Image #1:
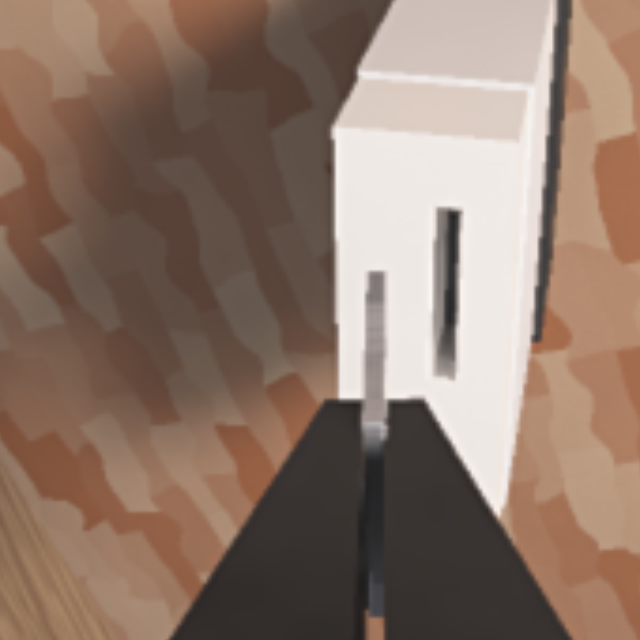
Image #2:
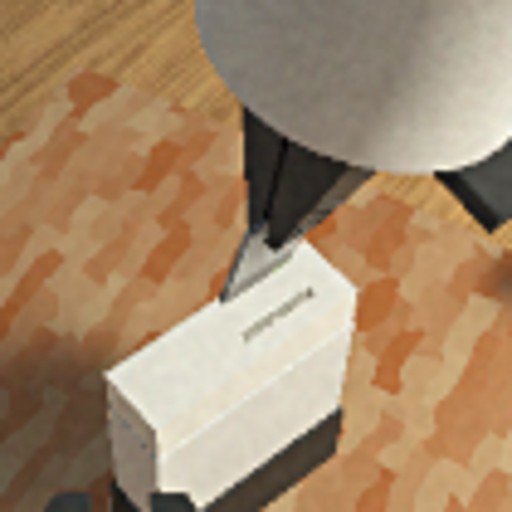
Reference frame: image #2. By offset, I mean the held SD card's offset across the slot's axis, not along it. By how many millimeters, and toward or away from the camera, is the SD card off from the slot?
2.4 mm away from the camera.
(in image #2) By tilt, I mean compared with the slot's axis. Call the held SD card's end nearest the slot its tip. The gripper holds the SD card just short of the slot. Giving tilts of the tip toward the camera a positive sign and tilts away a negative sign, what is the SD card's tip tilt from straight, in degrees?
-3°
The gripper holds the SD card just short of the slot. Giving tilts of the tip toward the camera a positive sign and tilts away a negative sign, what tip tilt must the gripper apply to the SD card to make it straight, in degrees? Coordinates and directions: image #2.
+3°
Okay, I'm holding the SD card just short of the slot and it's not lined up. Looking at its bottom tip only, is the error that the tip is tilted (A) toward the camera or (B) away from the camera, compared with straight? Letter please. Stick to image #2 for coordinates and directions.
B
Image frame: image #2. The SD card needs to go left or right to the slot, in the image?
Right
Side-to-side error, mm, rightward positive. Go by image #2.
-6.6 mm
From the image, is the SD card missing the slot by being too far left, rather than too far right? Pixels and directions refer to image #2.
Yes
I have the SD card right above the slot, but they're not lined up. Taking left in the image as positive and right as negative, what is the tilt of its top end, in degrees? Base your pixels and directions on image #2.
-11°
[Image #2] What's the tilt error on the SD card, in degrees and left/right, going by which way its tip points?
11° left
